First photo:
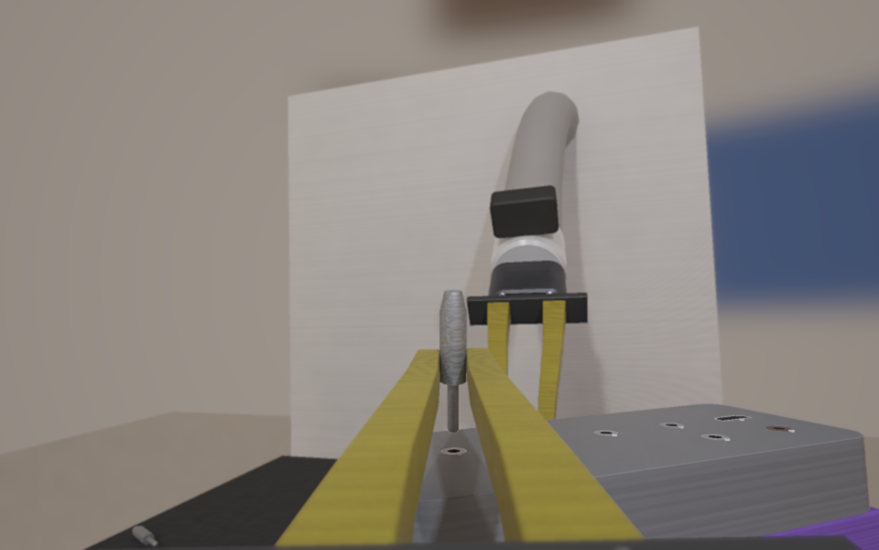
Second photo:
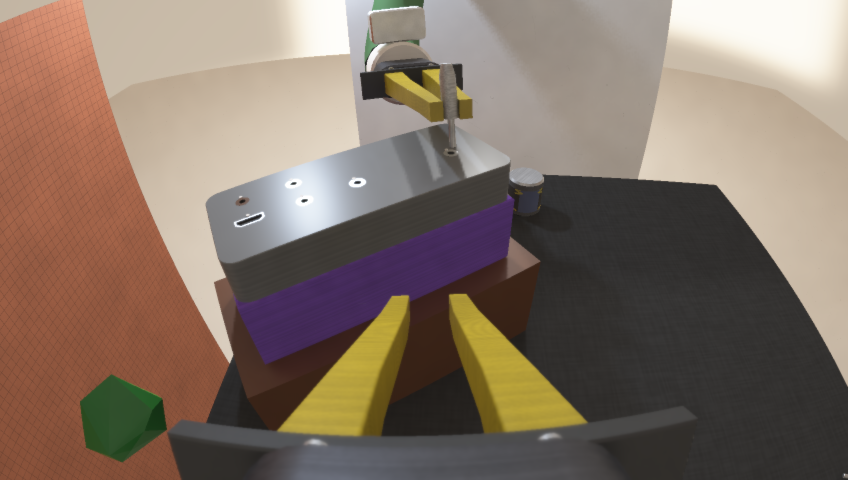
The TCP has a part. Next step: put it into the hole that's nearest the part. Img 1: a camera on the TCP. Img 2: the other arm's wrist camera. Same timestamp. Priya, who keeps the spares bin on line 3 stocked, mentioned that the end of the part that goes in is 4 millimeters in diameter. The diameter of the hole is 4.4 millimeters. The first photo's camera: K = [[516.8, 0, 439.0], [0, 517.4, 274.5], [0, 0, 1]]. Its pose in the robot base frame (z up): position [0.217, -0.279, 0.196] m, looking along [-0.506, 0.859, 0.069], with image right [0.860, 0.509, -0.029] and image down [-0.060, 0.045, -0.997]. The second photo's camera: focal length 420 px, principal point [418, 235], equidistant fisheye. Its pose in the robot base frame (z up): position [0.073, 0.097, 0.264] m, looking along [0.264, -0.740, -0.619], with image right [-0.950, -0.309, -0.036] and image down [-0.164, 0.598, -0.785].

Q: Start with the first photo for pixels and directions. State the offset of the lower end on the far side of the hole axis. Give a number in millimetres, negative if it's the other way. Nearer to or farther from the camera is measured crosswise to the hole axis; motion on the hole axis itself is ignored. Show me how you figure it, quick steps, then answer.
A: The first photo: lower end at [453, 430], hole at [453, 451]
The second photo: lower end at [453, 147], hole at [451, 152]
Let g be the gap along the axis, d the offset away from the first photo's camera, and s the offset to the right in the first photo
s ≈ 0.0 mm
In the first photo it looks 6.8 mm out along the axis: 0.97 g + 0.26 d = 6.8
In the second photo it looks 3.3 mm out along the axis: 0.89 g - 0.44 d - 0.12 s = 3.3
Solving: g = 5.8 mm, d = 4.3 mm
Answer: 4.3
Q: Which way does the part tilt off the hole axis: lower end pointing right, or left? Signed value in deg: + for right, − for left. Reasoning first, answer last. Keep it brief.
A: Lower end at [453, 430]
30 mm back along its center line: [453, 347]
If it were straight, that would be at [450, 344]
The difference has a component of 2.5 px right
At about 2.86 px/mm, that's 2.5 / 2.86 = 0.9 mm
Its upper end leans asin(0.9 / 30) = 2° that way, so its lower end points left
Answer: -2
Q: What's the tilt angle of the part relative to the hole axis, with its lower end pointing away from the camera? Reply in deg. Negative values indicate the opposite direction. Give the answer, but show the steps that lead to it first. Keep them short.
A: If it were straight, the part would be seen about 77° from end-on
It's seen about 66° from end-on
Its upper end leans 77 - 66 = 11° towards the camera, so its lower end points away from the camera
Answer: 11
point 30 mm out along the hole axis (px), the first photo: [451, 362]
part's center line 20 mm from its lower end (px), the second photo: [450, 114]
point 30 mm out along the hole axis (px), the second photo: [451, 106]
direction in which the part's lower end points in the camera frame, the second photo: [0.10, 0.88, 0.47]
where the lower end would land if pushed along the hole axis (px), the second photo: [453, 156]
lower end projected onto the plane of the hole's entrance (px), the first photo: [453, 447]
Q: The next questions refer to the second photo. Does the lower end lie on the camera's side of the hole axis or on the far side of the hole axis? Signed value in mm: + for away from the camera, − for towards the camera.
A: -4.3
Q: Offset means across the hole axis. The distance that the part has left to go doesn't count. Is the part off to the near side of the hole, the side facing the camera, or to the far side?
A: near
